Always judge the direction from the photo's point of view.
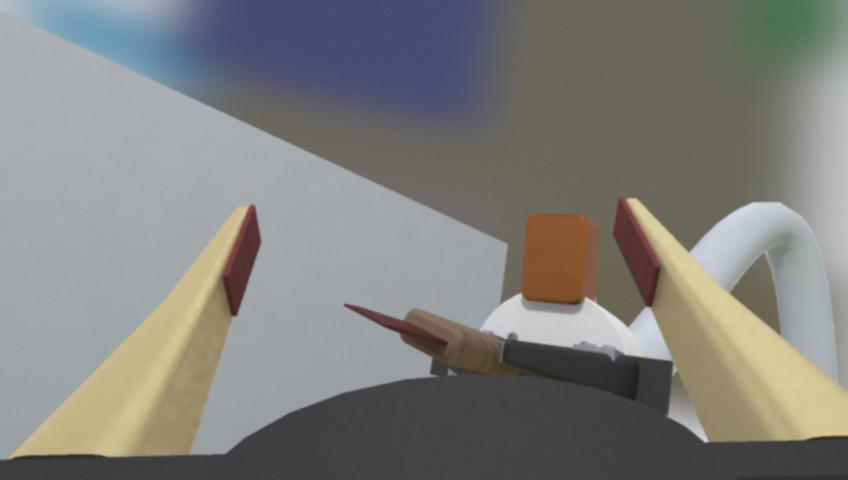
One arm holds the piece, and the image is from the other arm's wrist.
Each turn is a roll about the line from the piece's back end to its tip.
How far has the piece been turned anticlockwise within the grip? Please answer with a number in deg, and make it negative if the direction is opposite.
-16.8
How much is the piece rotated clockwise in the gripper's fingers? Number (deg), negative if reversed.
16.8
